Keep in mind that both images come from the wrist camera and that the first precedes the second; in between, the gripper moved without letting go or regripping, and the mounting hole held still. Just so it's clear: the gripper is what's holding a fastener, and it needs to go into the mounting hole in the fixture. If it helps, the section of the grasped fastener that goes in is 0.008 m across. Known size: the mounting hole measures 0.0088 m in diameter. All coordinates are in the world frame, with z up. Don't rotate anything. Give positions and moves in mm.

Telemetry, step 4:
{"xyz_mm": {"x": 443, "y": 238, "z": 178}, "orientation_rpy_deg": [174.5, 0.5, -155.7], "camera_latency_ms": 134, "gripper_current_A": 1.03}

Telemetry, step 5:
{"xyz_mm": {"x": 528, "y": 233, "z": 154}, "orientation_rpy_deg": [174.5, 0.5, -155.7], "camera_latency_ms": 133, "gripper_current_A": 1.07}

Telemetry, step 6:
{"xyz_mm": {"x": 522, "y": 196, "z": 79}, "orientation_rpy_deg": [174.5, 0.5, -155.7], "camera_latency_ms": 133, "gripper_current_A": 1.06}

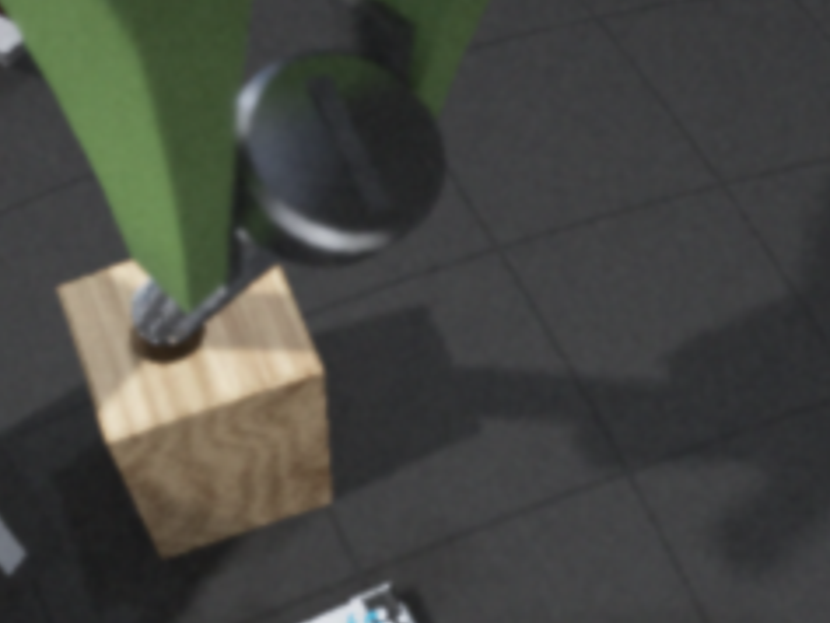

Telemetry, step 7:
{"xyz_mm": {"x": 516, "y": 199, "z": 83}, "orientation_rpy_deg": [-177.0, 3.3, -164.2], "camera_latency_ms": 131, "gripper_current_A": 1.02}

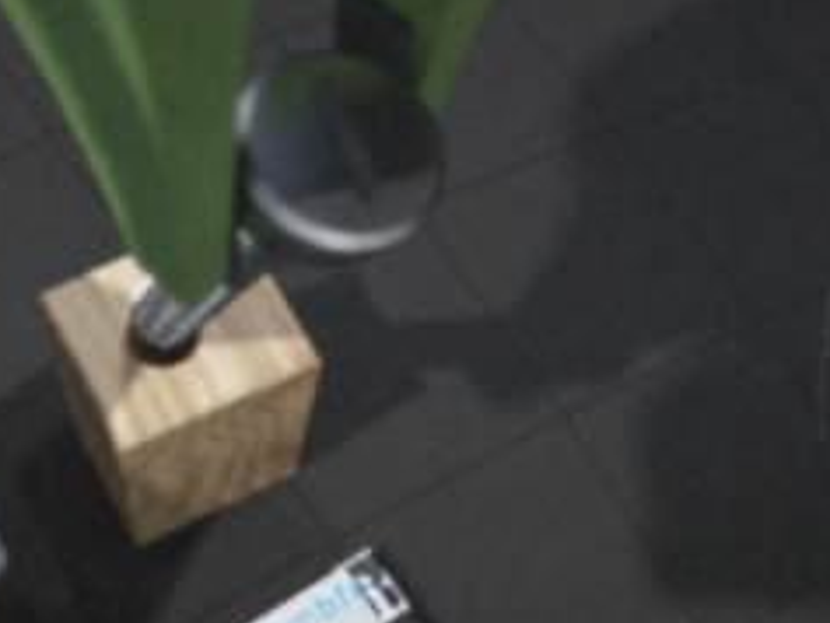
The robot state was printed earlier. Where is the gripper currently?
{"x": 516, "y": 199, "z": 83}
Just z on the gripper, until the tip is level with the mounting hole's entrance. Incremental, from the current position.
{"x": 0, "y": 0, "z": -5}
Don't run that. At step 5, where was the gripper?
{"x": 528, "y": 233, "z": 154}
